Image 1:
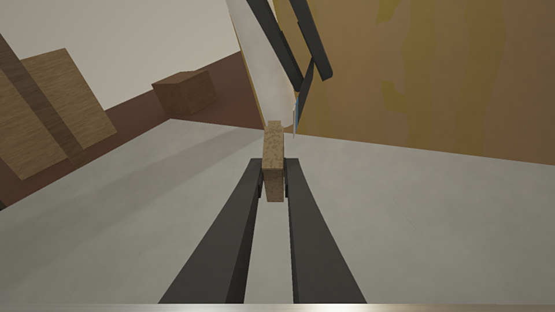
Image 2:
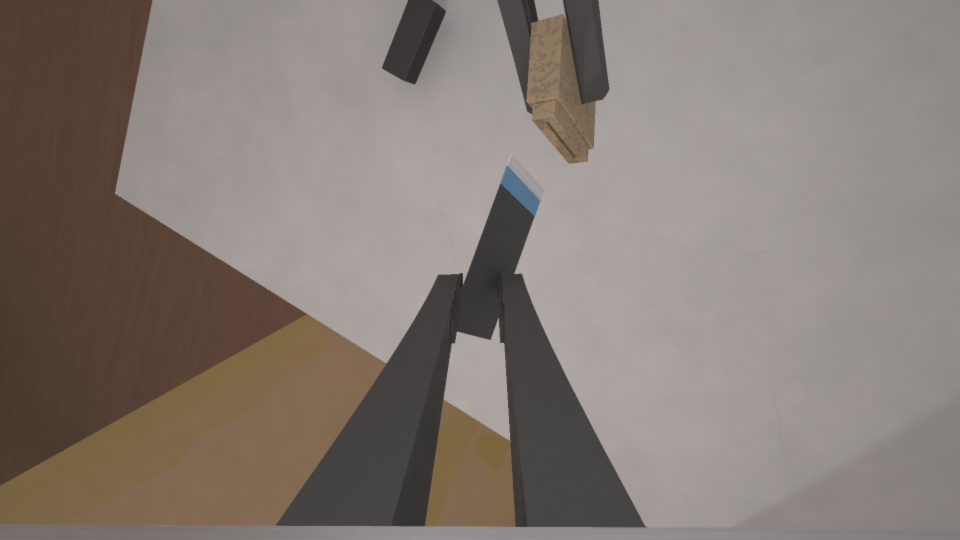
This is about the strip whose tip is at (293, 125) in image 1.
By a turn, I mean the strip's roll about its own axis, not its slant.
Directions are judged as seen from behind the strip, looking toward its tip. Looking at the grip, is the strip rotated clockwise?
No
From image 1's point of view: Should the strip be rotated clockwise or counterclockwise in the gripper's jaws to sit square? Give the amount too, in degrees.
Counterclockwise, 28°
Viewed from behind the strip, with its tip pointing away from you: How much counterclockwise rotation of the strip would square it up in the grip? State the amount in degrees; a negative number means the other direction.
-28
